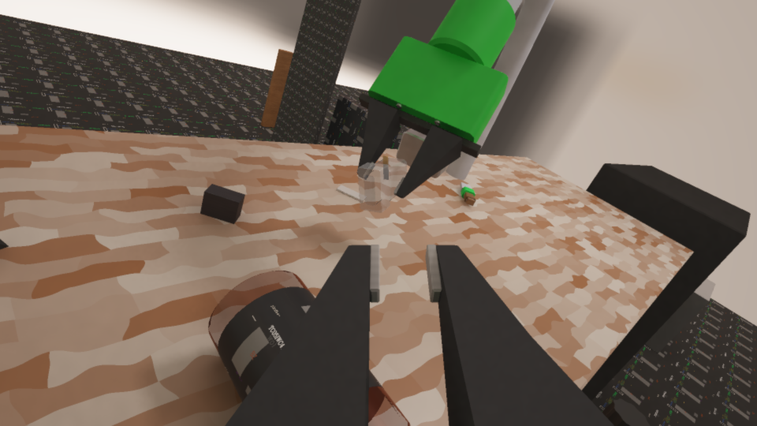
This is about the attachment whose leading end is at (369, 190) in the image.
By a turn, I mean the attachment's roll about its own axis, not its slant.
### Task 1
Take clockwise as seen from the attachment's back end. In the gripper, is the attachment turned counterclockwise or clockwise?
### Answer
clockwise
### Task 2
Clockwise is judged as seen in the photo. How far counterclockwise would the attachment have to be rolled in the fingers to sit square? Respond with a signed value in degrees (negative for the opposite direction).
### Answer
-20
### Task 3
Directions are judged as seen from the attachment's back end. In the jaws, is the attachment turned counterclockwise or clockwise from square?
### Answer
clockwise
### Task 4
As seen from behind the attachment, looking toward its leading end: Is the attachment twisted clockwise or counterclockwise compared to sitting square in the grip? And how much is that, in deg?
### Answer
20 degrees clockwise
